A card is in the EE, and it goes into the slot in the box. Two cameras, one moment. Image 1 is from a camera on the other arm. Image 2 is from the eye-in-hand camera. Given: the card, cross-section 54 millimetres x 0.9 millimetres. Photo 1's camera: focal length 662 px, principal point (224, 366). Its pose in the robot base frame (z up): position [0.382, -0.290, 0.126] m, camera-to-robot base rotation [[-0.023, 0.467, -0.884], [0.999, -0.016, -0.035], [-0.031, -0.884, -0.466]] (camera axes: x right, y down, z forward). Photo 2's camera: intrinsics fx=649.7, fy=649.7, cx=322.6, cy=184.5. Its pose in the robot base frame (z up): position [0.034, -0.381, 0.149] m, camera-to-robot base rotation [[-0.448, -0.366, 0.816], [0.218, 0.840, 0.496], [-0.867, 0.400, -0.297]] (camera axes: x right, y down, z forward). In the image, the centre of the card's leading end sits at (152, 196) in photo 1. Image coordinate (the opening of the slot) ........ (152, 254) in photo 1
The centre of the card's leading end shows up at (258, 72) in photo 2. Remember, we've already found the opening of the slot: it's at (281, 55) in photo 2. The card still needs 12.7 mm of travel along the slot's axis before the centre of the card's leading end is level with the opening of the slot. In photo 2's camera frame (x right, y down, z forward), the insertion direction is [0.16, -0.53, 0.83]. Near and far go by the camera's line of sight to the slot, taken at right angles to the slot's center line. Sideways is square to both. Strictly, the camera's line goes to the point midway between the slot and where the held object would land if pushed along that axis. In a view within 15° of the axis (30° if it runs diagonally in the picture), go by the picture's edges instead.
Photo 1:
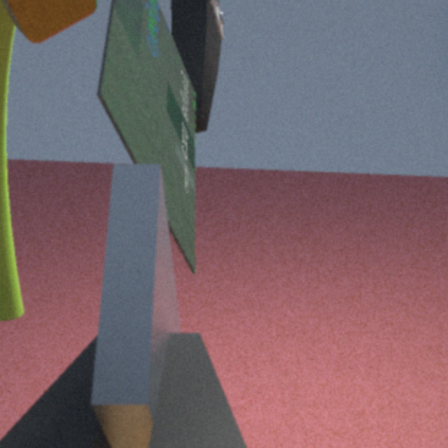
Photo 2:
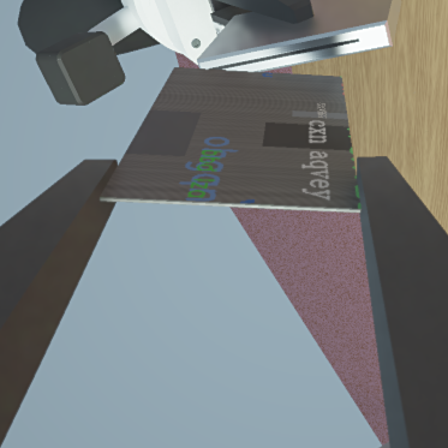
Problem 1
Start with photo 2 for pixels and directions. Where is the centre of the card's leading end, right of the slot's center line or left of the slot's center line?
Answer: Left

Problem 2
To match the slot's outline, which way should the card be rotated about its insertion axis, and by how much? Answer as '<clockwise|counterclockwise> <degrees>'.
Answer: counterclockwise 18

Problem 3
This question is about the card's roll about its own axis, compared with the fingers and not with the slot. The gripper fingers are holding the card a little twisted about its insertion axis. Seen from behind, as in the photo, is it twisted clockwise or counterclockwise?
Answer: Clockwise

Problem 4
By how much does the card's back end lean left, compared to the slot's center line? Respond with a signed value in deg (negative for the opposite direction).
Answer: -7

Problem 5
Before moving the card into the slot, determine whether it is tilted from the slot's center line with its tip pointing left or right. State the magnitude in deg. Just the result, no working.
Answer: 7 degrees left

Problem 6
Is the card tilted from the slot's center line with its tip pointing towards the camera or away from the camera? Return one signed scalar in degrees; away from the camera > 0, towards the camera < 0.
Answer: 9

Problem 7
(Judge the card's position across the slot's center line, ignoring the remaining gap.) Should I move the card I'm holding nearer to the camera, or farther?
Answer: I should move it nearer.

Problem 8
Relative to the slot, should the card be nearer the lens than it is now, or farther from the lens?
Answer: Nearer

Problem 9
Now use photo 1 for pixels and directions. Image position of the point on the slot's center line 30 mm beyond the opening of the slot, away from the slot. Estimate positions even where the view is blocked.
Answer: (157, 155)

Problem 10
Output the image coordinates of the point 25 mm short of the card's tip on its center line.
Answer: (156, 132)

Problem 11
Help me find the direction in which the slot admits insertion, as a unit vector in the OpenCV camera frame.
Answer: [0.00, 0.90, -0.43]

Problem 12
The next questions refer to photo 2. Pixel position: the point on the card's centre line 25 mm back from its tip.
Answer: (253, 100)

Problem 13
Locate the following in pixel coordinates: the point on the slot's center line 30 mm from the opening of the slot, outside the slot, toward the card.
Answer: (260, 92)

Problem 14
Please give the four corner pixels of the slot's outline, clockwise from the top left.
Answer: (210, 67), (356, 38), (357, 42), (211, 71)

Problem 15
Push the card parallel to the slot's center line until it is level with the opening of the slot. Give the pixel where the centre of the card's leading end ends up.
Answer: (267, 58)

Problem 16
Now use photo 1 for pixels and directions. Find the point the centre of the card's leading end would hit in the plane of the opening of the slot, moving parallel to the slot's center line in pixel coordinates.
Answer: (150, 241)
